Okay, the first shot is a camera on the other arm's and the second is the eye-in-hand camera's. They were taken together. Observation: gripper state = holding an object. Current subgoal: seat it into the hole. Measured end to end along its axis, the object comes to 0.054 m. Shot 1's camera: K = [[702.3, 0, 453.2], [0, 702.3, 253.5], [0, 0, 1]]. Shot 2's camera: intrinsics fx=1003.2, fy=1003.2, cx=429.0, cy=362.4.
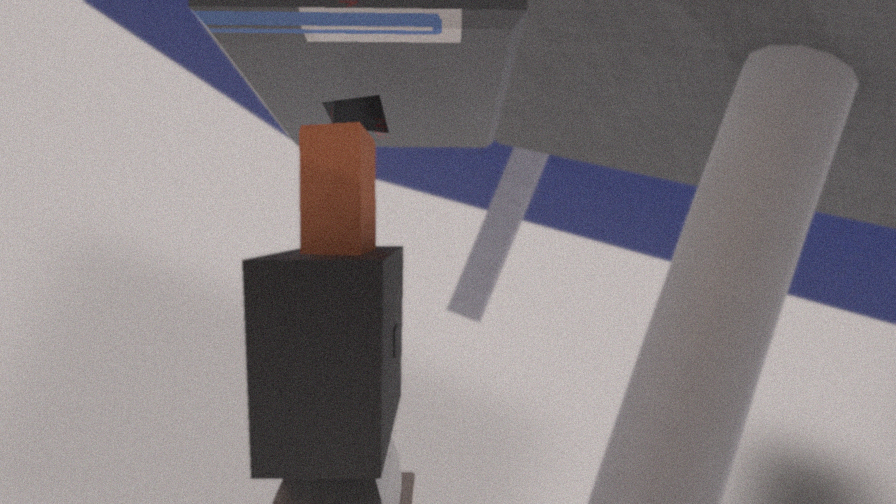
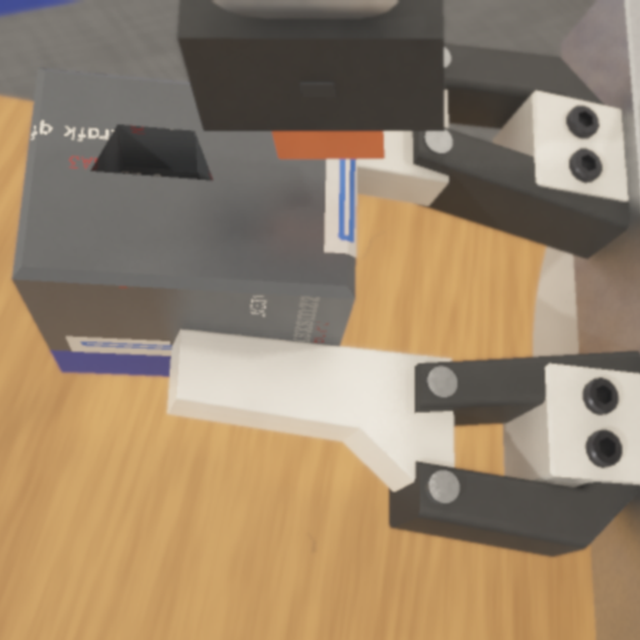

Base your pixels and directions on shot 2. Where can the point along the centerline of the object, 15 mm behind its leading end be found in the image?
[322, 67]

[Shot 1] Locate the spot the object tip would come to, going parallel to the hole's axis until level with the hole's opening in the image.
[340, 41]

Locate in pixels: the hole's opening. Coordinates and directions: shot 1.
[356, 115]

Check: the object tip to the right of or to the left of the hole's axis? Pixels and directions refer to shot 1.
left

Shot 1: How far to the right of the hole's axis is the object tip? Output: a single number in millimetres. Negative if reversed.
-1.8

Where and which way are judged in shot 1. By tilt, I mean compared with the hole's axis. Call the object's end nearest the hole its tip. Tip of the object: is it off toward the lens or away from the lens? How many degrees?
Toward the lens, 9°

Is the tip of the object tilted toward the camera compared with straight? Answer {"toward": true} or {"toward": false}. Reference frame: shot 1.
{"toward": true}

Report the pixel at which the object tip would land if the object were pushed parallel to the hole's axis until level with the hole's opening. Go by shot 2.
[326, 173]

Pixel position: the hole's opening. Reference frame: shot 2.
[154, 151]

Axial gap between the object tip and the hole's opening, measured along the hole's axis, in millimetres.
8.3 mm

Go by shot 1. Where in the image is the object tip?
[338, 131]

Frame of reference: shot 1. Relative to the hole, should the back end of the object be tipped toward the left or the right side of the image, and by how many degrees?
Toward the left side, 2 degrees

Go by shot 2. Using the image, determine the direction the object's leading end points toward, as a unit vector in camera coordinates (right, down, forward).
[-0.02, 0.30, 0.95]

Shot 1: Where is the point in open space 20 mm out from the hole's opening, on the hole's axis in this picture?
[353, 280]

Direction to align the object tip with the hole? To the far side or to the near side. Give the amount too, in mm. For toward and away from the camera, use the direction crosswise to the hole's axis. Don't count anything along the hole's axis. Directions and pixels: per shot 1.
far side, 21.3 mm

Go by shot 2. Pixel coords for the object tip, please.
[332, 140]
